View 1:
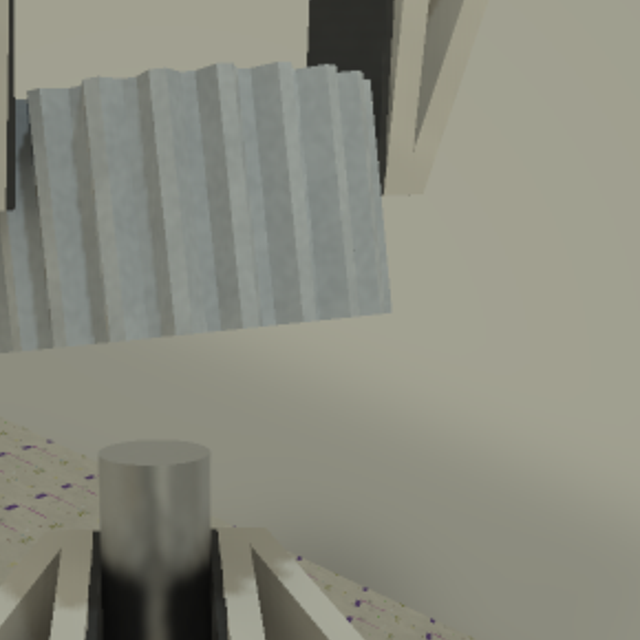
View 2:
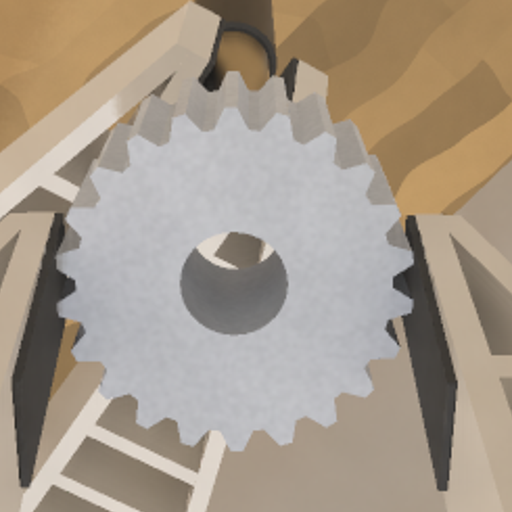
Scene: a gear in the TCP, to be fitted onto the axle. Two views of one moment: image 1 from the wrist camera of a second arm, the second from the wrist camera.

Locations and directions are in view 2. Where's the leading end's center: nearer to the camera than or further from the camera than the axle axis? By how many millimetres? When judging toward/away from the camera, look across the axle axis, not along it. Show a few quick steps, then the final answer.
View 2: leading end at [235, 224], axle at [230, 142]
View 1: leading end at [187, 333], axle at [154, 452]
Let g be the gap along the axis, d the offset away from view 2's camera, and s the offset to the right in view 2
s ≈ 0.6 mm
In view 2 it looks 8.3 mm out along the axis: 0.39 g + 0.92 d - 0.01 s = 8.3
In view 1 it looks 9.2 mm out along the axis: 0.97 g - 0.2 d + 0.11 s = 9.2
Solving: g = 10.4 mm, d = 4.6 mm
Final answer: Further, 4.6 mm
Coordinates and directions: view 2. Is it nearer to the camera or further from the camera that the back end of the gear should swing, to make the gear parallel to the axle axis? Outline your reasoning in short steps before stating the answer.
If it were straight, the gear would be seen about 27° from end-on
It's seen about 17° from end-on
Its back end leans 27 - 17 = 10° nearer to the camera, so its leading end points further from the camera
Final answer: Further
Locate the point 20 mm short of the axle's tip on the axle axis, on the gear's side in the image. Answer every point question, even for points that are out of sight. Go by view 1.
[150, 207]
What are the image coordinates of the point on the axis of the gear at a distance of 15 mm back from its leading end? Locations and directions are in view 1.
[168, 141]
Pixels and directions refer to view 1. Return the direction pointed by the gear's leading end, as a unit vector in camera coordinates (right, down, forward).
[0.10, 0.99, 0.05]
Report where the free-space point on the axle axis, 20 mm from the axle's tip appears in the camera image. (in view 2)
[229, 226]
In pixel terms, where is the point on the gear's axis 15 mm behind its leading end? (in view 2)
[234, 274]
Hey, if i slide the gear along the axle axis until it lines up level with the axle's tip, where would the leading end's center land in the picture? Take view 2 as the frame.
[236, 181]
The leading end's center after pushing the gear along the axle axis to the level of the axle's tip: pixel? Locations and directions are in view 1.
[189, 462]
